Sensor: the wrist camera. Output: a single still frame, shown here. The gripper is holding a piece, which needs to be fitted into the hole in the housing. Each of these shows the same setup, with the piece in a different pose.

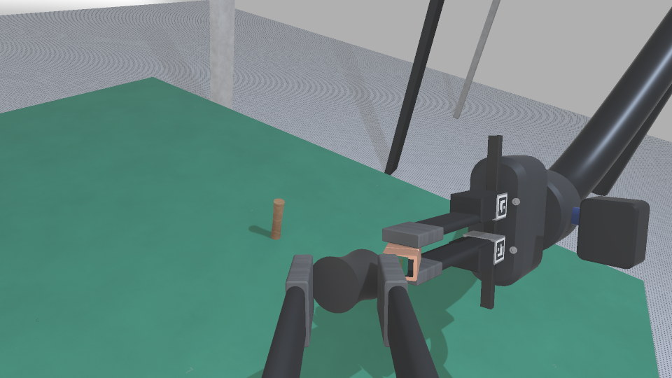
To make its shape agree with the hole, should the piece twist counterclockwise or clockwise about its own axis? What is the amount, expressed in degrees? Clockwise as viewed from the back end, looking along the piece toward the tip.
0.0 degrees
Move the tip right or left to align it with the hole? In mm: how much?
Right, 1.8 mm

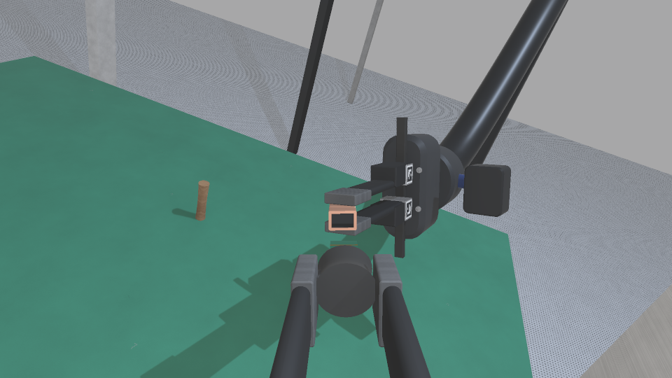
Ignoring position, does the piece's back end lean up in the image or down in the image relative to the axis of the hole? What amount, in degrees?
0.0 degrees
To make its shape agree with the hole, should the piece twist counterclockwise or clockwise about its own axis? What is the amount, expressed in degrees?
0.0 degrees
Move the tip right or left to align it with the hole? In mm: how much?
0.0 mm

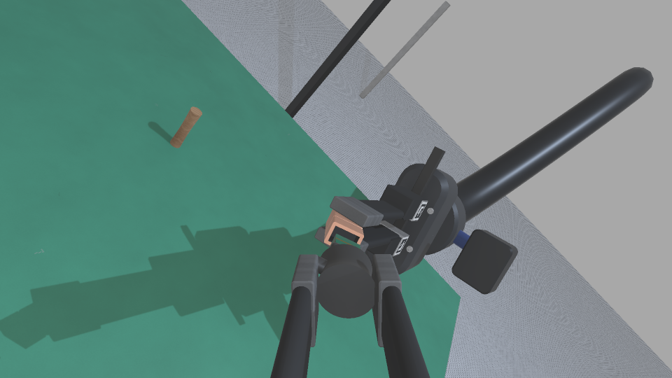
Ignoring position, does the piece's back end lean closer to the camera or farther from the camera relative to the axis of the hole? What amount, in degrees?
0.0 degrees
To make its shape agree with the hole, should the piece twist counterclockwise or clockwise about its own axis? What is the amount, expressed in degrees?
Counterclockwise, 0.3 degrees
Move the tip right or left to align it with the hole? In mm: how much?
Left, 0.1 mm

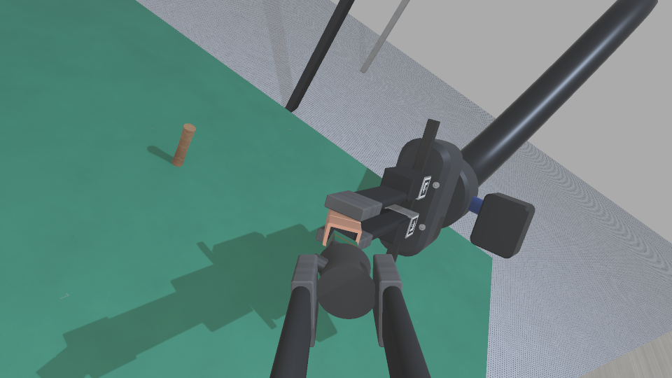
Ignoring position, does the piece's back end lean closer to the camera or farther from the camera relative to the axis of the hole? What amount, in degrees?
Closer, 0.3 degrees
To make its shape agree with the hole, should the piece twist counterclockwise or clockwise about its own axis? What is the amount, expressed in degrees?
Counterclockwise, 15.4 degrees
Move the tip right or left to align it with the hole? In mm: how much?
Right, 0.2 mm

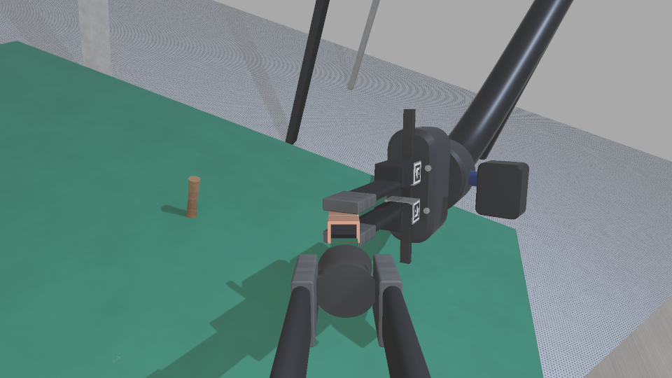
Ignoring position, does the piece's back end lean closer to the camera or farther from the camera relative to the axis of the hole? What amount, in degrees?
0.0 degrees
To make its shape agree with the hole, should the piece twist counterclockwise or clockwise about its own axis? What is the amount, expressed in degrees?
0.0 degrees
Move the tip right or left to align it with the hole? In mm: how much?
0.0 mm
